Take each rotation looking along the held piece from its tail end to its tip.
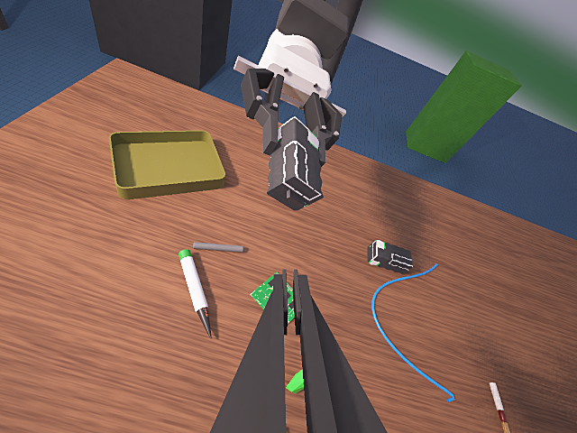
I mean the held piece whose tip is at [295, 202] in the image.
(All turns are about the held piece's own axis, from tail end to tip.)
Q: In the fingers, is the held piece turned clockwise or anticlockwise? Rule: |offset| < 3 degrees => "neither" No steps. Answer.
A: anticlockwise
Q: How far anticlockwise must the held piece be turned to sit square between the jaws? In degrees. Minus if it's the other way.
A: -19
